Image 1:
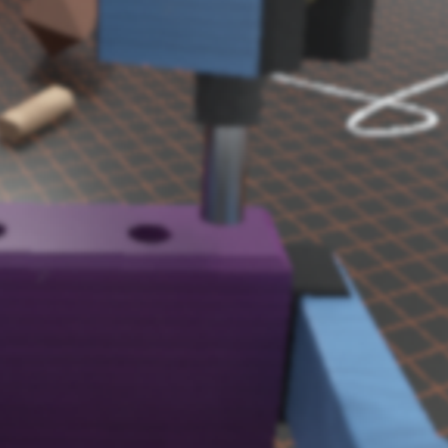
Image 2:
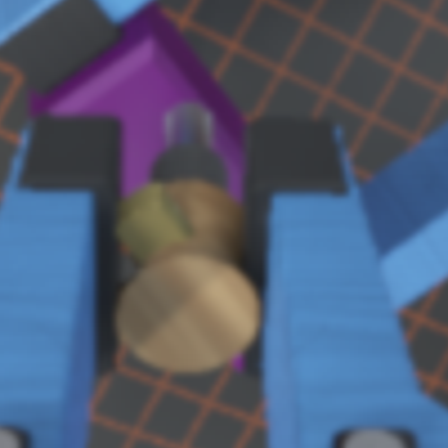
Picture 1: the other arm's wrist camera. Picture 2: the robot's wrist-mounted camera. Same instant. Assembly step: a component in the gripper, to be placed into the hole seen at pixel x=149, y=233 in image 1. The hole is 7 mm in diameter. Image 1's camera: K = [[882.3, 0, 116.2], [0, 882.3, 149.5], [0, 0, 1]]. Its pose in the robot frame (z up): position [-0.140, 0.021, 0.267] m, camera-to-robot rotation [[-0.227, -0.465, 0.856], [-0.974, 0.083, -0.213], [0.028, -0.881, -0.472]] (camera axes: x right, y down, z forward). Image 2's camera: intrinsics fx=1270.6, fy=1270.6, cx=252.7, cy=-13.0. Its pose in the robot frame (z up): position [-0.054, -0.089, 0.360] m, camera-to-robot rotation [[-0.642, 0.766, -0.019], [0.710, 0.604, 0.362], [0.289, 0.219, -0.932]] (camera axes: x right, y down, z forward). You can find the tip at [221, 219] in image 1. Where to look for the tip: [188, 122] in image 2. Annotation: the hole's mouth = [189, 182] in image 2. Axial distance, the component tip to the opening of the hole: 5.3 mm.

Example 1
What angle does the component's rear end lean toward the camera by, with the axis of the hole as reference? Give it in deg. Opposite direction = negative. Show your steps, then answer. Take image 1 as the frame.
If it were straight, the component would be seen about 65° from end-on
It's seen about 74° from end-on
Its rear end leans 74 - 65 = 9° away from the camera, so its tip points toward the camera
Answer: -9

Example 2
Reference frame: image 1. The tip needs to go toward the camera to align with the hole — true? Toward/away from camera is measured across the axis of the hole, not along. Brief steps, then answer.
Image 1: tip at [221, 219], hole at [149, 233]
Image 2: tip at [188, 122], hole at [189, 182]
Let g be the gap along the axis, d the offset away from image 1's camera, and s the offset to the right in image 1
s ≈ 10.7 mm
In image 1 it looks 2.4 mm out along the axis: 0.9 g + 0.44 d - 0.02 s = 2.4
In image 2 it looks 2.3 mm across the axis (right is positive): -0.97 d - 0.23 s = 2.3
Solving: g = 5.3 mm, d = -4.9 mm
Answer: No

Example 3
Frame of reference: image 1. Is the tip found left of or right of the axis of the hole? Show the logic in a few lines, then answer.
Tip at [221, 219], hole at [149, 233]
Gap along the axis ≈ 5.3 mm
Pushed straight in, it lands at [219, 252]
Its miss has a component of 70.5 px right
Scale that way ≈ 6.58 px/mm
Offset = 70.5 / 6.58 = 10.7 mm
Answer: Right
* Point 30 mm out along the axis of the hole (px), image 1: [157, 44]
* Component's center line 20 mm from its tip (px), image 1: [229, 84]
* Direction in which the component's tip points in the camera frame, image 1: [-0.03, 0.98, 0.20]
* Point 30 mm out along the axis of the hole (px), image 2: [222, 290]
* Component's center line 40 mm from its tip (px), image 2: [188, 298]
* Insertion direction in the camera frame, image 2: [-0.18, -0.30, 0.94]
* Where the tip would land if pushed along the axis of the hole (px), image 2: [183, 107]

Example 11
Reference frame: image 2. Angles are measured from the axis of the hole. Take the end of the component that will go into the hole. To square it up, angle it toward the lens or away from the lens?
Away from the lens

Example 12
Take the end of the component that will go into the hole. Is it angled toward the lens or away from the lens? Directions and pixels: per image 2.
Toward the lens
